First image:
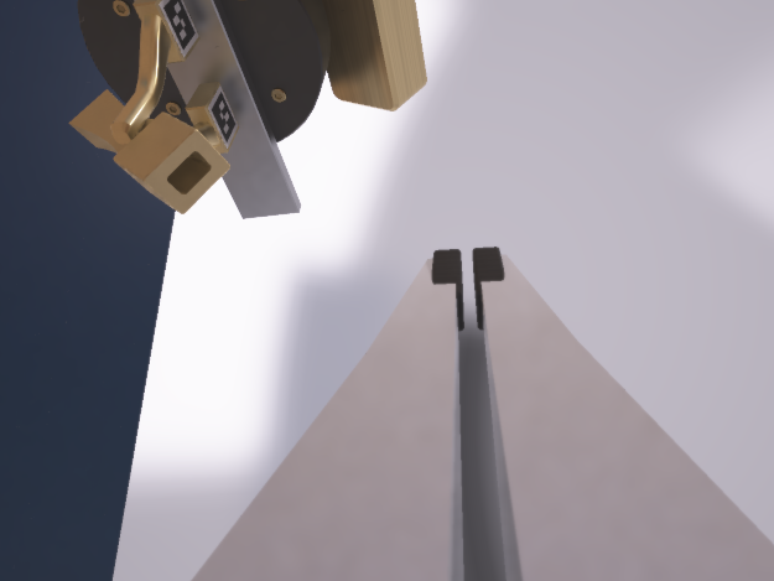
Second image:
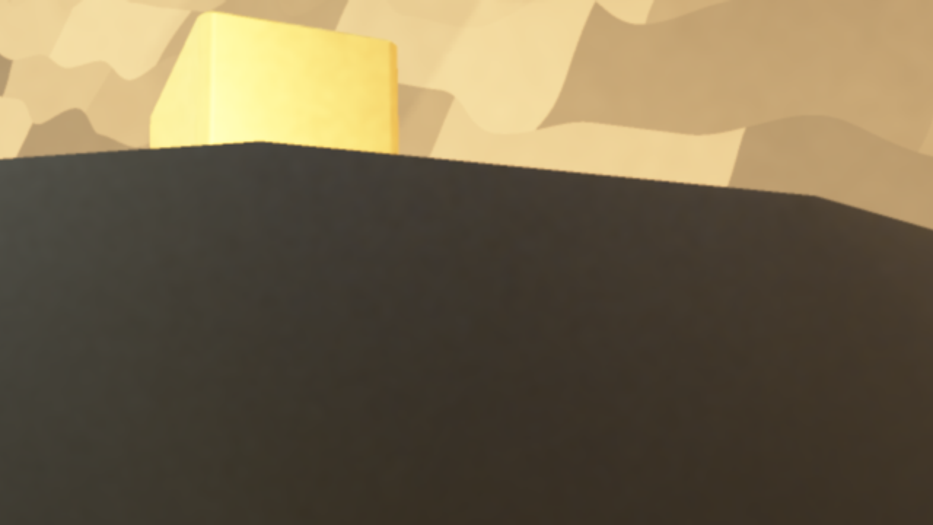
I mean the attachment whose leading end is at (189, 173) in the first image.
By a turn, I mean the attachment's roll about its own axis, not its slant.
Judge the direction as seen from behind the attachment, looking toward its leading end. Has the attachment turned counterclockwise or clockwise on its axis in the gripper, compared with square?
clockwise

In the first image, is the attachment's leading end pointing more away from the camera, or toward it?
toward

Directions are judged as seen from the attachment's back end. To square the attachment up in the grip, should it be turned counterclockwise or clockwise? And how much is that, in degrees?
16.0 deg counterclockwise

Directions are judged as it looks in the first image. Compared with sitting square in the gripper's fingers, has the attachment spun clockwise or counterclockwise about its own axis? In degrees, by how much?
16.0 deg counterclockwise
